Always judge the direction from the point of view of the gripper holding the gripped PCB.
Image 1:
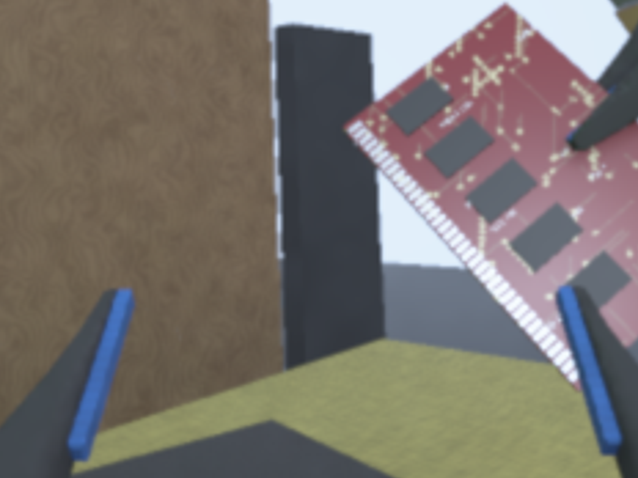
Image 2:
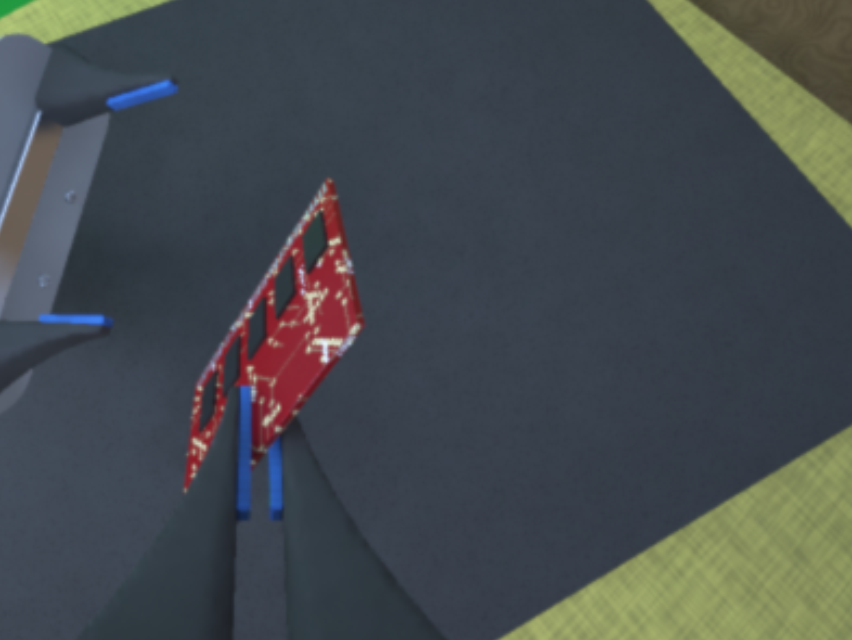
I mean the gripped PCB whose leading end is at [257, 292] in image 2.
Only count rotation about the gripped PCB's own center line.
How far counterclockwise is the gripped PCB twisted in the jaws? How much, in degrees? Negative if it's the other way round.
-27
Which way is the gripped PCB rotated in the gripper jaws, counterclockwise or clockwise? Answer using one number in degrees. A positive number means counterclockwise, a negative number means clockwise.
-27
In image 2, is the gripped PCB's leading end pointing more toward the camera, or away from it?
away
